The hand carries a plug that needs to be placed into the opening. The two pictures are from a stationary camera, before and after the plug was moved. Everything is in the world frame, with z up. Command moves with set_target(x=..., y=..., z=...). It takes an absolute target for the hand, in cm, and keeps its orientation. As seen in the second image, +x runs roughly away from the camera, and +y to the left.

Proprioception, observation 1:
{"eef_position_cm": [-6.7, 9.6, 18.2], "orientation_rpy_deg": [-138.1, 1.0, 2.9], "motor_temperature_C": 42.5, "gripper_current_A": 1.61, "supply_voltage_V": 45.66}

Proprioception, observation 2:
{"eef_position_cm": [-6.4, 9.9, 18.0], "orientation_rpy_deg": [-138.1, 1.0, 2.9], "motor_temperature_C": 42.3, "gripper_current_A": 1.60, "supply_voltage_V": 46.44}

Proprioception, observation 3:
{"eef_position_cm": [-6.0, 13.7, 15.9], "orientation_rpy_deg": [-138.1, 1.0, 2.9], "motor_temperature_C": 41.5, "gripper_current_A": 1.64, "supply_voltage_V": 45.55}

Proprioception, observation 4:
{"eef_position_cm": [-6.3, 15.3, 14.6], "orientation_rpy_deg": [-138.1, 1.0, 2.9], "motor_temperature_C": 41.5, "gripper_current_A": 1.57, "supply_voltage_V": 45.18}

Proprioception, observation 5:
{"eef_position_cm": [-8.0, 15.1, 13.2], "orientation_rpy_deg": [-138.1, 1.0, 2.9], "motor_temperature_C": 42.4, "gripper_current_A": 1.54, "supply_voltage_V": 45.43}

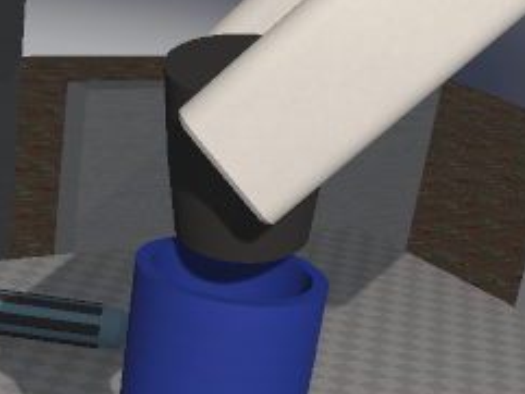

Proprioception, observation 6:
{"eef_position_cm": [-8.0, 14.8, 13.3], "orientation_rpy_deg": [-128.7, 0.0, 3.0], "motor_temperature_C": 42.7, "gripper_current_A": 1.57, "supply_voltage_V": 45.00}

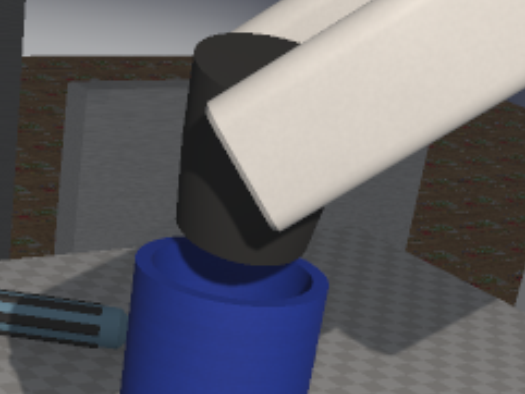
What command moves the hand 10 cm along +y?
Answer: set_target(x=-8.0, y=24.8, z=13.3)
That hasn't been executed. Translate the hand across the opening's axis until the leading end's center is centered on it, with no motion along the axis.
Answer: set_target(x=-9.0, y=14.9, z=13.3)
